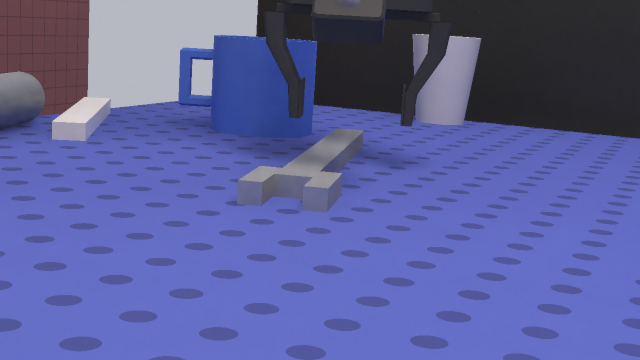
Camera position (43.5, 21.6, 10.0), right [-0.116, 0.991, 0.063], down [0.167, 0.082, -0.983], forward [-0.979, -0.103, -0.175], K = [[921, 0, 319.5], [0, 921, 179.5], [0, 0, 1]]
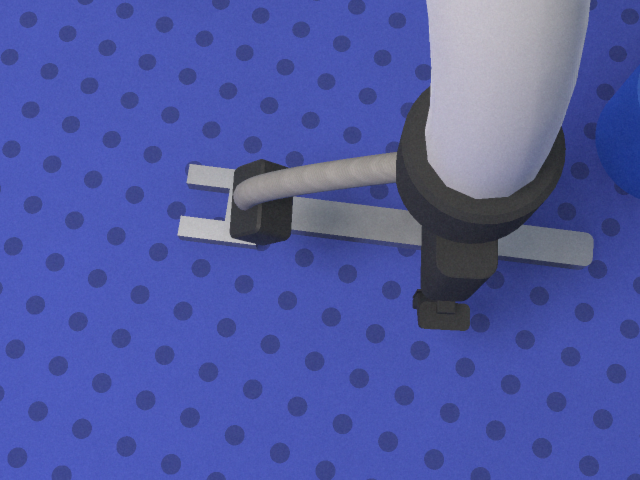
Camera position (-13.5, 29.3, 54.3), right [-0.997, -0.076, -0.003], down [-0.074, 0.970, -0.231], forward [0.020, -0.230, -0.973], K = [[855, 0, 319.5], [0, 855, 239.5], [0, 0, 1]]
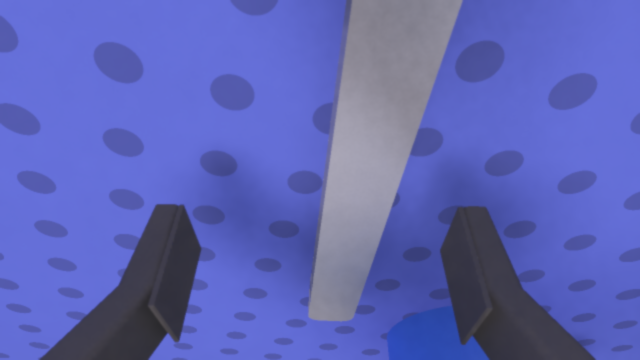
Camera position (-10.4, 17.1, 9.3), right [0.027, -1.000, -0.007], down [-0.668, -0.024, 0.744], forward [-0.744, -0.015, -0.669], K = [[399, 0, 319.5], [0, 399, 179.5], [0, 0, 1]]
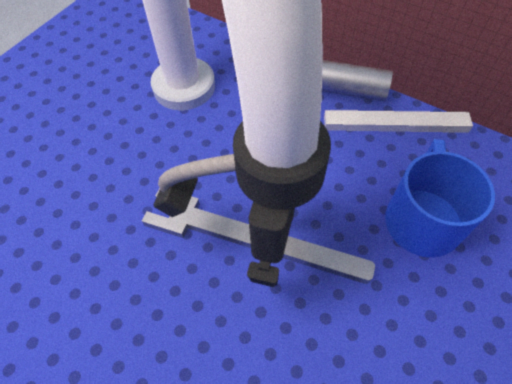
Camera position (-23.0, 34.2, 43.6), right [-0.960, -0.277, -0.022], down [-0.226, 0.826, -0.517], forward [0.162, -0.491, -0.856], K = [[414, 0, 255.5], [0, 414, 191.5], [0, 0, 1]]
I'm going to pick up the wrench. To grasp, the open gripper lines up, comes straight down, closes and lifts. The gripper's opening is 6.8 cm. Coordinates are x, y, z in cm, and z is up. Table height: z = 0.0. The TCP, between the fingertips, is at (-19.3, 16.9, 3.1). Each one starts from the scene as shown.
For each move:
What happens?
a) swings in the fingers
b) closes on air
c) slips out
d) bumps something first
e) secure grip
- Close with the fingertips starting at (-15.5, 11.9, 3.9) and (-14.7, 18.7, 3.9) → b
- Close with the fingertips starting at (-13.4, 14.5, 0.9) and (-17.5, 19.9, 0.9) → d
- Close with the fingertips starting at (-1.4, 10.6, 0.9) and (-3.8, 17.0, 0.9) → d
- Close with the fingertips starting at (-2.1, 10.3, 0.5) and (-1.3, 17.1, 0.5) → b
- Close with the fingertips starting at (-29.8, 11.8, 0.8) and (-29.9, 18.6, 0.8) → d
